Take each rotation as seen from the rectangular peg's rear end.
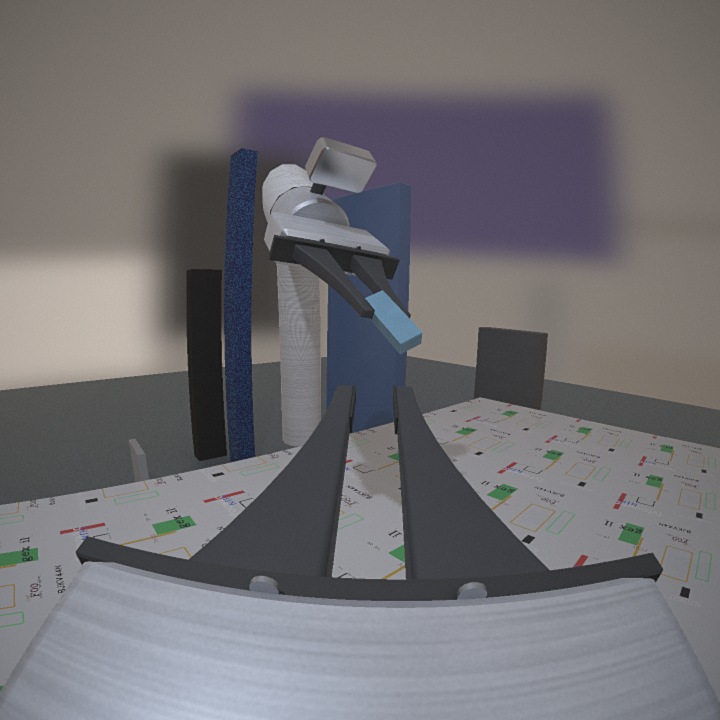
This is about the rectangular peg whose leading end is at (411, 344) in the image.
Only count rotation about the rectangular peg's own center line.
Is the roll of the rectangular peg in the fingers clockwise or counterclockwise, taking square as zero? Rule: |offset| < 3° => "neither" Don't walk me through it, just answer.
clockwise
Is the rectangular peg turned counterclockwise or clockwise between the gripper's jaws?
clockwise
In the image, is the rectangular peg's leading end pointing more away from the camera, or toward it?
toward
